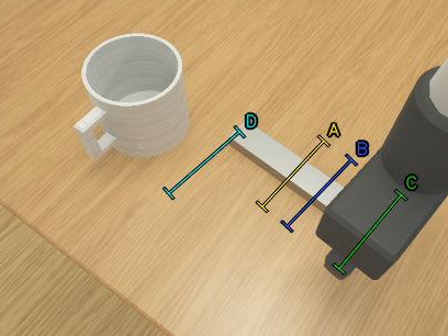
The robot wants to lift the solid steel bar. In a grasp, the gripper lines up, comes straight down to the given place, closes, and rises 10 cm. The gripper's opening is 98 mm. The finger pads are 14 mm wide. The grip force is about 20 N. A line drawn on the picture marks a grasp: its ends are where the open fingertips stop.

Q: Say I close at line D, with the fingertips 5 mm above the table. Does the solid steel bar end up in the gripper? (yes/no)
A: no
